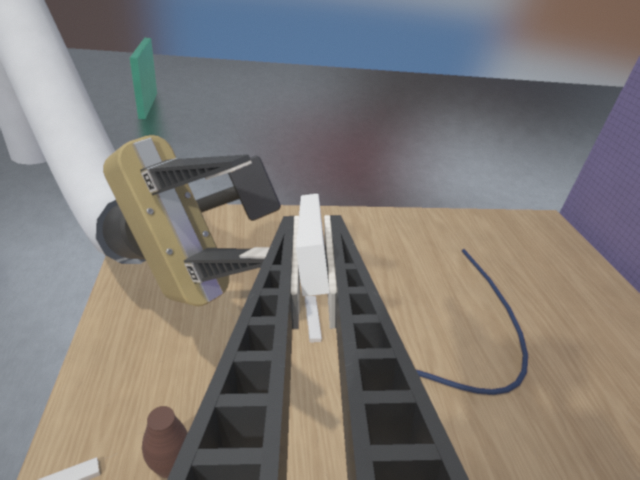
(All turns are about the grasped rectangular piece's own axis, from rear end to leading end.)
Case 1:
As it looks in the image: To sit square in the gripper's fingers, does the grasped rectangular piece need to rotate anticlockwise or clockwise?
clockwise
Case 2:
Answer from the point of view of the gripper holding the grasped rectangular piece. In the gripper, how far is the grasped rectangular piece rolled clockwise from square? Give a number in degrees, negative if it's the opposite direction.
-6
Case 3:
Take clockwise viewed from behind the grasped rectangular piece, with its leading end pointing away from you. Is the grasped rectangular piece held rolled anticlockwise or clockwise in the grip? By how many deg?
anticlockwise, 6°
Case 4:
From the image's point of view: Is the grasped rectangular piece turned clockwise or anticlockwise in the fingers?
anticlockwise
